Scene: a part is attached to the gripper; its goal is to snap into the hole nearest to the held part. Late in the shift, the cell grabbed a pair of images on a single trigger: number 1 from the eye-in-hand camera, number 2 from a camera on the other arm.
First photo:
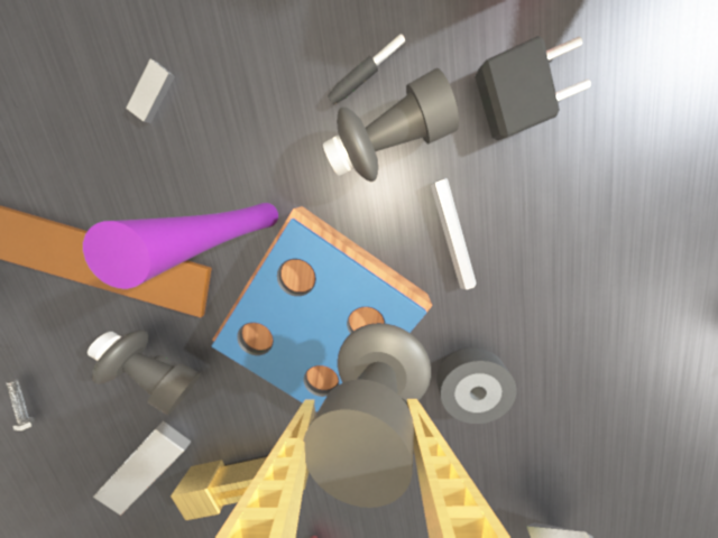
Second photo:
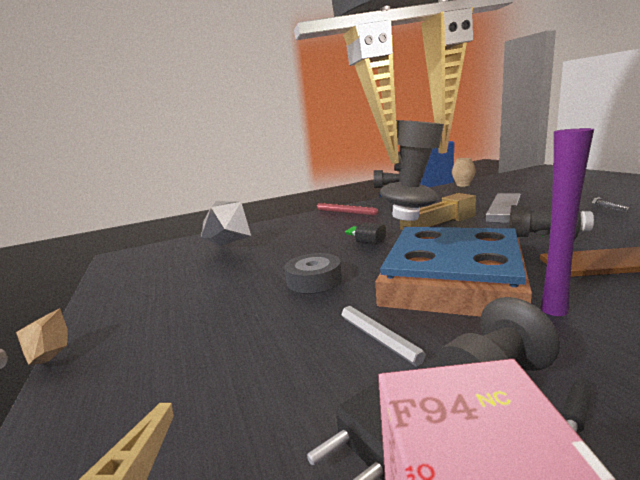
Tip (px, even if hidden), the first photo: (387, 350)
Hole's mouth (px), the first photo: (366, 324)
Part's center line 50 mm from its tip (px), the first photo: (364, 430)
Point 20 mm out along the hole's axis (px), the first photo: (364, 342)
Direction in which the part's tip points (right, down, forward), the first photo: [0.23, -0.21, 0.95]
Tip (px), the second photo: (405, 216)
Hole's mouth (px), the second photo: (419, 255)
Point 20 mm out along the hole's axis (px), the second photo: (418, 228)
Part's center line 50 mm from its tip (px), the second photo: (416, 139)
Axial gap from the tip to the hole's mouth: 30.9 mm
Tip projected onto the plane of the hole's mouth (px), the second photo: (406, 259)
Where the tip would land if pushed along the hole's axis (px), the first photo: (386, 320)
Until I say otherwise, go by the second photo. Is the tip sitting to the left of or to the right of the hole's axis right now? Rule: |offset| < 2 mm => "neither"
Left
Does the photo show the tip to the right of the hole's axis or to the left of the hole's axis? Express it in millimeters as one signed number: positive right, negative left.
-8.8
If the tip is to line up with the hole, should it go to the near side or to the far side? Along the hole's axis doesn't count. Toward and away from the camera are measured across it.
Far side
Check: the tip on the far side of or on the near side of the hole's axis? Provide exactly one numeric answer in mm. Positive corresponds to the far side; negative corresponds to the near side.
-7.2
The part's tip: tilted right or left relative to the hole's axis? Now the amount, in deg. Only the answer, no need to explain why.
Left, 10°
